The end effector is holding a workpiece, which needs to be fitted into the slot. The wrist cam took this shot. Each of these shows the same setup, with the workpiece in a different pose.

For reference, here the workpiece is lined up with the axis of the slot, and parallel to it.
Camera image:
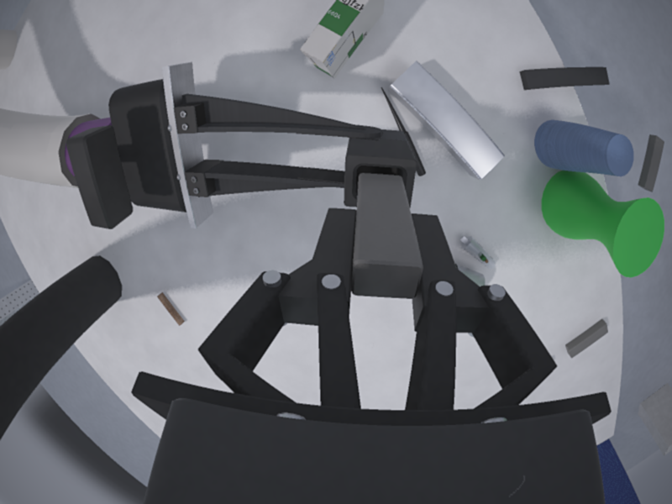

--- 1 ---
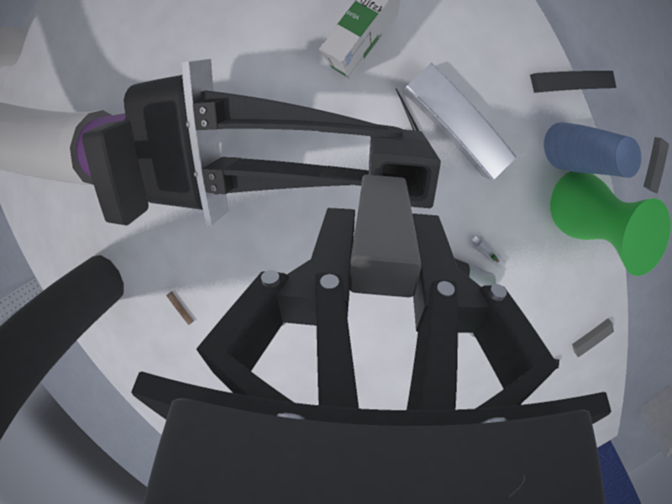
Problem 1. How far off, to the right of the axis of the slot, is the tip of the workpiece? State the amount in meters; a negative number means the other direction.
-0.010
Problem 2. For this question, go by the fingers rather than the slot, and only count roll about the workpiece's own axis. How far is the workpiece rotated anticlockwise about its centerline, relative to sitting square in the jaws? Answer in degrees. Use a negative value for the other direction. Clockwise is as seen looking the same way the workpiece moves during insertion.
0.0
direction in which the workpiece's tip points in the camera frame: [0.12, -0.56, 0.82]

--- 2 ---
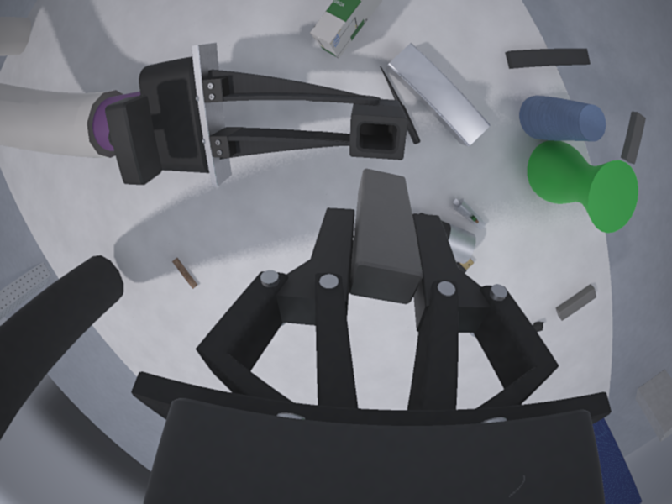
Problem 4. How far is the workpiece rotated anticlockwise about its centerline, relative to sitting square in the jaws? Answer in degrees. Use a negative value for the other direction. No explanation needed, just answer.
-8.4
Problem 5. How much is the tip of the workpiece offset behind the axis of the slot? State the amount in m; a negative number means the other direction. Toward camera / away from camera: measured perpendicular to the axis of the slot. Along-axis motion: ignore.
+0.006
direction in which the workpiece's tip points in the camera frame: [0.10, -0.62, 0.78]

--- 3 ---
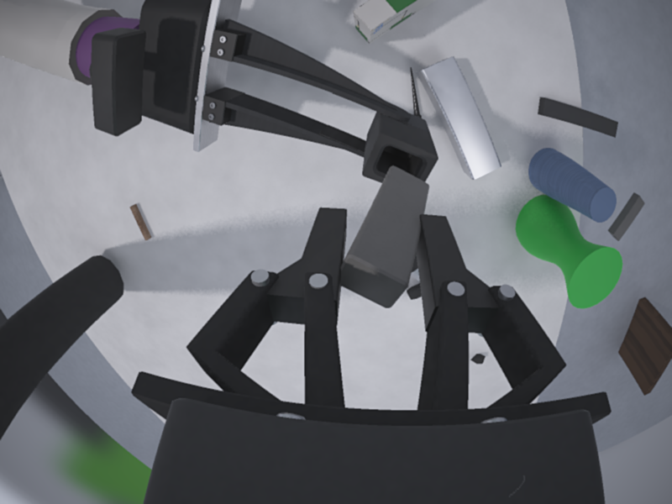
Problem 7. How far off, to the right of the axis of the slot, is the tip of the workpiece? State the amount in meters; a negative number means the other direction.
+0.002
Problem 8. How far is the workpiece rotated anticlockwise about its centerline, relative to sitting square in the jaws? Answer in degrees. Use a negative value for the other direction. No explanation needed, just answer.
-18.5
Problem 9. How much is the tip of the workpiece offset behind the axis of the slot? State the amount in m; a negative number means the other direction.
-0.001
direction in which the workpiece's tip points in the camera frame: [0.33, -0.60, 0.72]

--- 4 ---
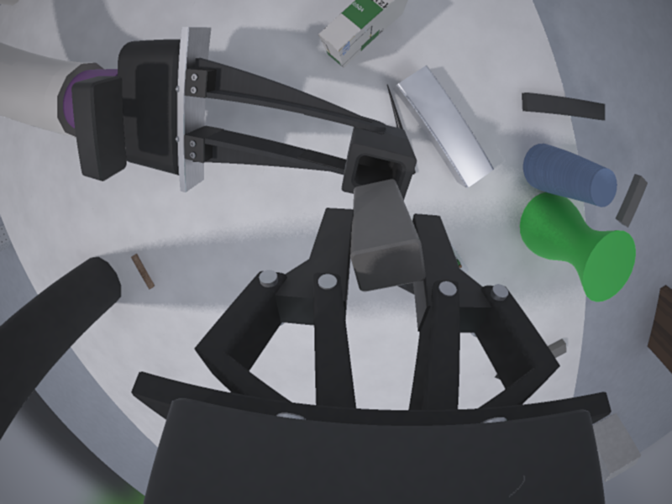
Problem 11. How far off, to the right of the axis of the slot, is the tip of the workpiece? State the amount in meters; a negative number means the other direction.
-0.001
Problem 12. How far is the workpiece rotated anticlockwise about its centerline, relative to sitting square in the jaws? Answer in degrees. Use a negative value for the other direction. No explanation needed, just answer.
+16.6
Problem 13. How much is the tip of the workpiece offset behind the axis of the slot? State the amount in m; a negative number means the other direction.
+0.005
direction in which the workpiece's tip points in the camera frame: [0.07, -0.46, 0.88]

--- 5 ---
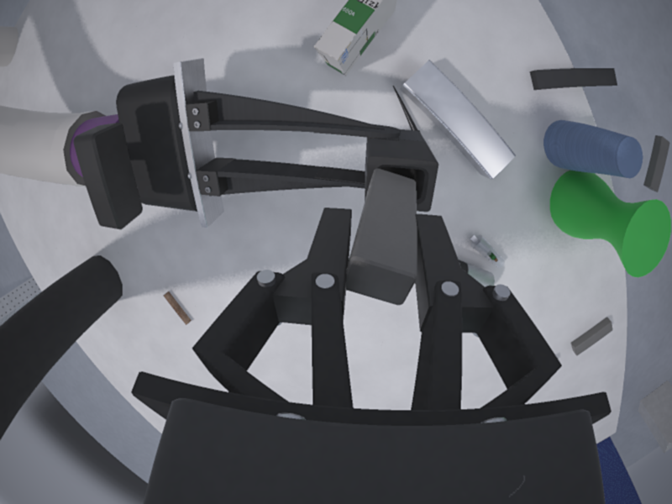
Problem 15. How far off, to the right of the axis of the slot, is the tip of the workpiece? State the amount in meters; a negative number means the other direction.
-0.004
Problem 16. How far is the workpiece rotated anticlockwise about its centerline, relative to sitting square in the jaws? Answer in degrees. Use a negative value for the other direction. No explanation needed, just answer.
-11.7
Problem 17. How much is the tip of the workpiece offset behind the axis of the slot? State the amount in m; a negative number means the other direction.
-0.002
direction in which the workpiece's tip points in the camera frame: [0.20, -0.60, 0.77]

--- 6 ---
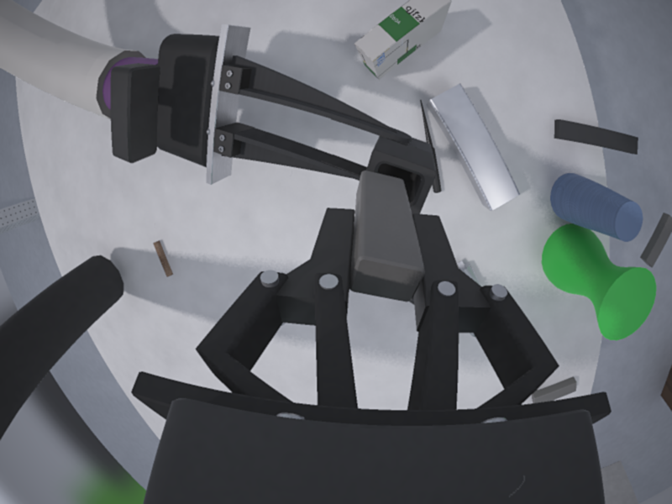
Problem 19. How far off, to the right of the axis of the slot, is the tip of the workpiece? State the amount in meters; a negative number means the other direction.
-0.007
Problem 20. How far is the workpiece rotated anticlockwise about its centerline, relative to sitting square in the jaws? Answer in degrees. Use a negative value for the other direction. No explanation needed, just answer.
-10.0
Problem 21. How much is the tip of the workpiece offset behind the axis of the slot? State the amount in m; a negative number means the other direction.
-0.001
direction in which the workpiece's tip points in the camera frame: [0.09, -0.58, 0.81]

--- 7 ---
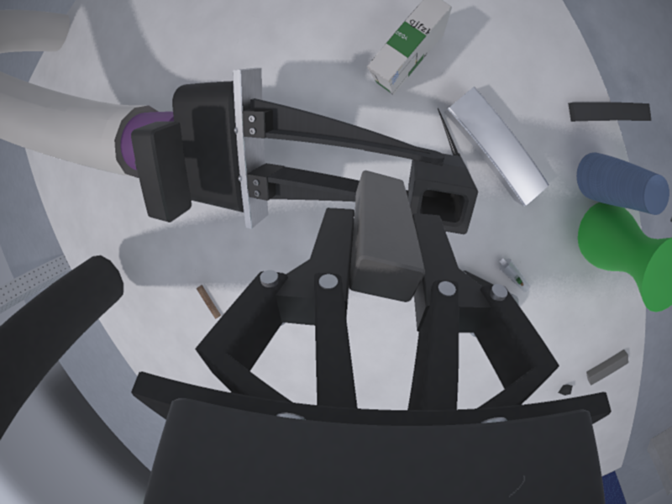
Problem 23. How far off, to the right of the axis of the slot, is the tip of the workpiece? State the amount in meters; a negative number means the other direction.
-0.028
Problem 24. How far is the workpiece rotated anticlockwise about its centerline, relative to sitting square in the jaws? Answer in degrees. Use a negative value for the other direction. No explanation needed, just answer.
-11.6
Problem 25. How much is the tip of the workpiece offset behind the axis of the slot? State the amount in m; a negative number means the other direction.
-0.015
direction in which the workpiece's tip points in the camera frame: [0.09, -0.58, 0.81]
